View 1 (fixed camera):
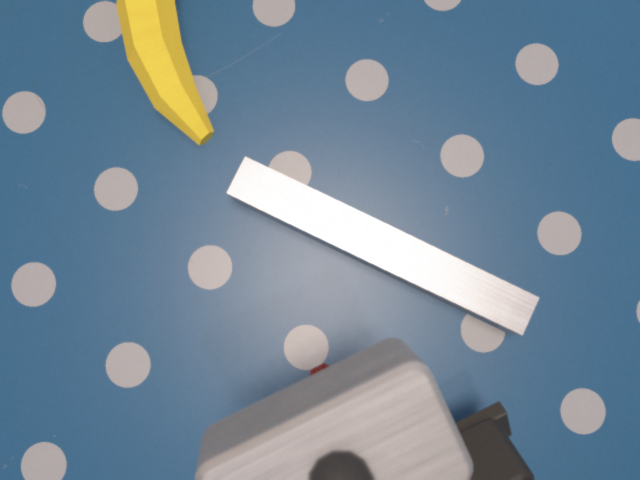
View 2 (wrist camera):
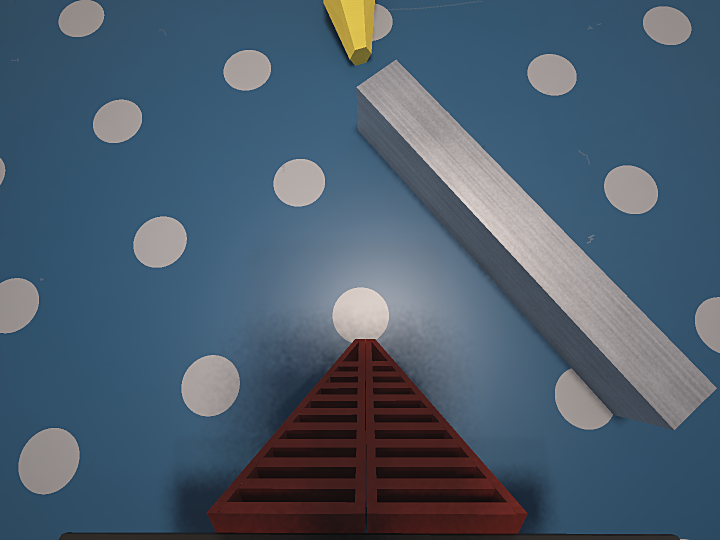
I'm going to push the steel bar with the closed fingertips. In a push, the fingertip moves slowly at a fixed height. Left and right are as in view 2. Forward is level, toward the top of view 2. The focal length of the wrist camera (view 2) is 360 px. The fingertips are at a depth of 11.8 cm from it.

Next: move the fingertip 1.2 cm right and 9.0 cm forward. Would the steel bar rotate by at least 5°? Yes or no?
Yes
